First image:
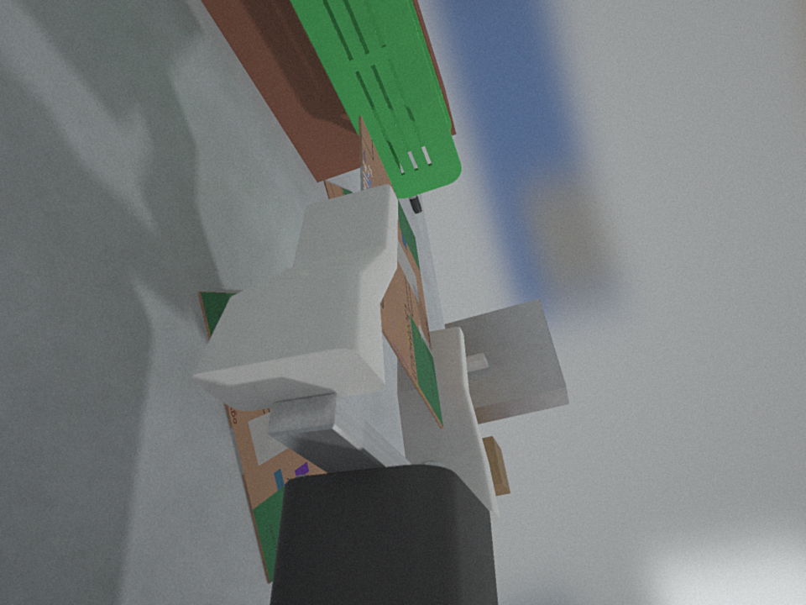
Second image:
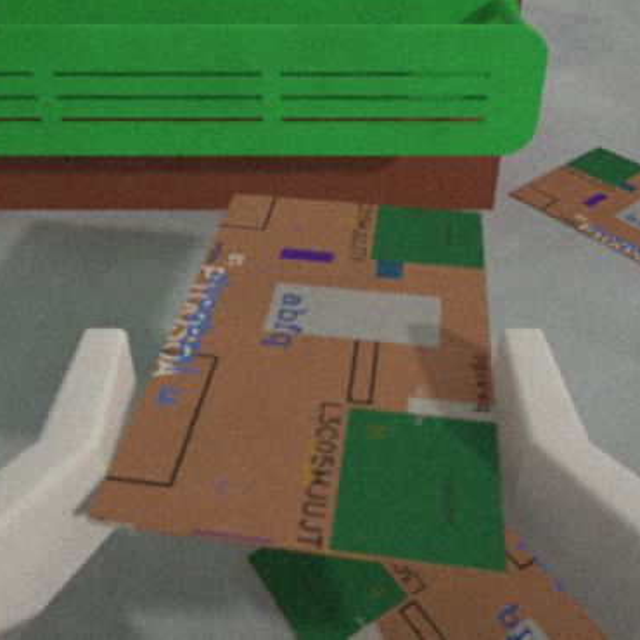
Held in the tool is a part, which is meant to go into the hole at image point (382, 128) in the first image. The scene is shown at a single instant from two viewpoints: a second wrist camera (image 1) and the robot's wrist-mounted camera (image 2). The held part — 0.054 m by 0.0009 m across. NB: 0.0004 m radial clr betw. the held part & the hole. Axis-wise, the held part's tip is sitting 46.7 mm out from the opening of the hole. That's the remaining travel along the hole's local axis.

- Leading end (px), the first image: (389,182)
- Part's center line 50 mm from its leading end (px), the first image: (399,275)
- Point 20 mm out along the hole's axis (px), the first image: (385,158)
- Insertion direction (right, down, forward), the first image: [-0.09, -0.80, 0.59]
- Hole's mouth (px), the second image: (382,120)
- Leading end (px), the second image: (355,204)
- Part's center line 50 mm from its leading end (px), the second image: (326,358)
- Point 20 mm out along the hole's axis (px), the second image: (388,157)
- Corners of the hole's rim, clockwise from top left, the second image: (283,117), (482,117), (481,123), (283,123)
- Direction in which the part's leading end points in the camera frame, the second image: [0.14, -0.47, 0.87]
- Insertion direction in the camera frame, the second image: [0.00, -0.51, 0.86]
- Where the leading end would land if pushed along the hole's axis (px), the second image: (347,109)
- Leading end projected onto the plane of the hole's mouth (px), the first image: (381,107)
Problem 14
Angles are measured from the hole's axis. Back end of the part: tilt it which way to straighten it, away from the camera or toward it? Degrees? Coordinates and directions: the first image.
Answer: Away from the camera, 9°
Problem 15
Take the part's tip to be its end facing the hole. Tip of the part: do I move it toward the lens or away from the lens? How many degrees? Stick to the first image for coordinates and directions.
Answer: Toward the lens, 9°
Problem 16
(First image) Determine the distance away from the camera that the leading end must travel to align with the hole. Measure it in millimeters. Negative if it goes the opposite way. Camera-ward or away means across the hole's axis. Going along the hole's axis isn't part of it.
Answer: +10
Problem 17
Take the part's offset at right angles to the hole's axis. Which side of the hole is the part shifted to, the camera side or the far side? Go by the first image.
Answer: The camera side, 10 mm.
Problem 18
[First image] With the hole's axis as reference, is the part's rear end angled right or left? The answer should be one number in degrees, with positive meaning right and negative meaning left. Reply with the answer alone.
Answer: 0
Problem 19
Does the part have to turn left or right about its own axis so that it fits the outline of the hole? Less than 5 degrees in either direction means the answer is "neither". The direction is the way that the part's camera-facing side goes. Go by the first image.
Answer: neither
